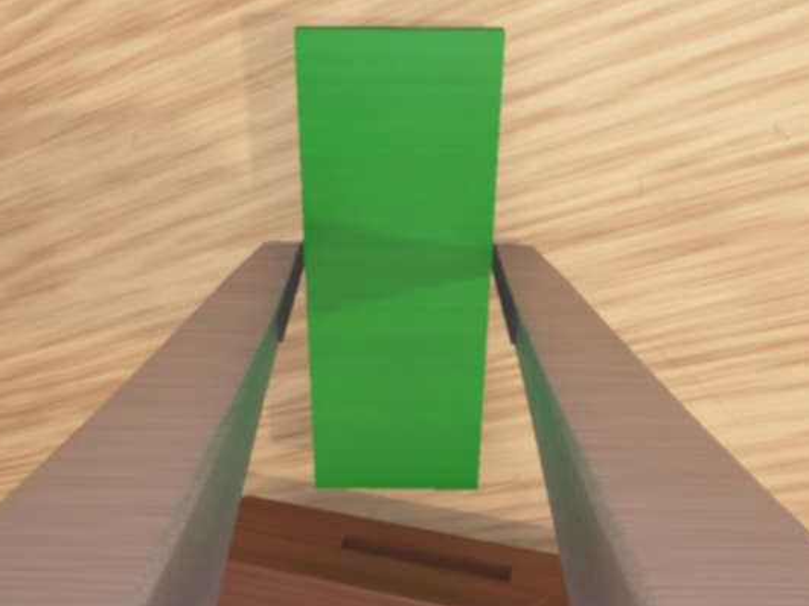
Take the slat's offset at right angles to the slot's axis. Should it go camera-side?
Yes.

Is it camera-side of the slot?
No.

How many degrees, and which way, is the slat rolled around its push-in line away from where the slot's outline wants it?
14° counterclockwise.

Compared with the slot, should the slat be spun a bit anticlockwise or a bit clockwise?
clockwise

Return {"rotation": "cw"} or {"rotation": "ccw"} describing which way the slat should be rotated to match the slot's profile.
{"rotation": "cw"}

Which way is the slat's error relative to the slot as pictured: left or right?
Left

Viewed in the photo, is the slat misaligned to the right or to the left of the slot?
Left
